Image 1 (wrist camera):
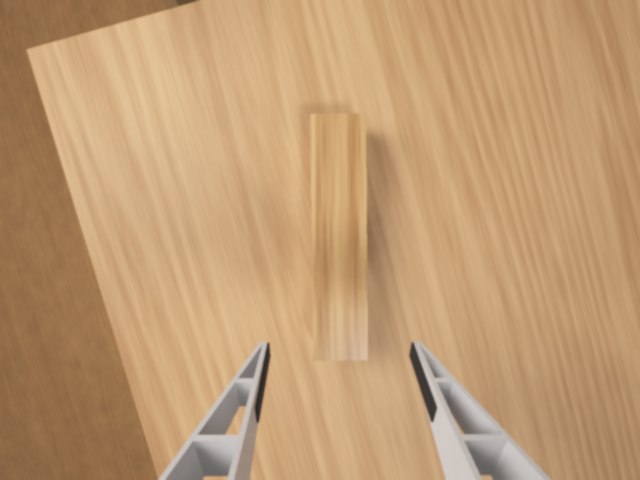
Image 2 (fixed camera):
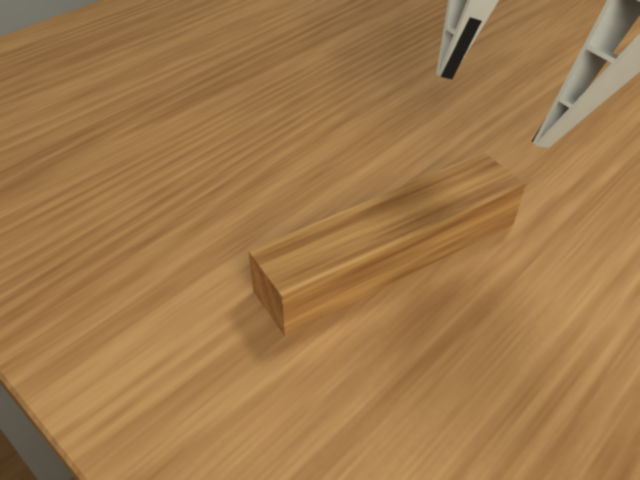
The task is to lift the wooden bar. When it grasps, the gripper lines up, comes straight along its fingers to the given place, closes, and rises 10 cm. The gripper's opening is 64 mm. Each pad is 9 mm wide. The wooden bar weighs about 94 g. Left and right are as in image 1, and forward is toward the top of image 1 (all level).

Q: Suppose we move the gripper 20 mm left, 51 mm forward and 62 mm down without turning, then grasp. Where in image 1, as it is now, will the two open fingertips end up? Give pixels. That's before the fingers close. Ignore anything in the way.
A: [253, 234] and [351, 234]

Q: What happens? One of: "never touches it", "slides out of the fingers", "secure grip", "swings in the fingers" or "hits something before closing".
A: hits something before closing

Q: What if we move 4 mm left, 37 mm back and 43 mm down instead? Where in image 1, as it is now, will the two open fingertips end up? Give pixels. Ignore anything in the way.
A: [275, 380] and [381, 380]

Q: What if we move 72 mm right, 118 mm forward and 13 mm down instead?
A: [420, 99] and [551, 100]

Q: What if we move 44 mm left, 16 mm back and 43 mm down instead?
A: [209, 347] and [315, 346]

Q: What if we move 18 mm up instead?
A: [263, 366] and [423, 366]

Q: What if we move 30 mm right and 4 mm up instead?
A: [335, 352] and [479, 352]

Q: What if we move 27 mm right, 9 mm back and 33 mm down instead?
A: [327, 342] and [440, 342]

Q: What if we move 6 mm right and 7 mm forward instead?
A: [282, 334] and [422, 333]
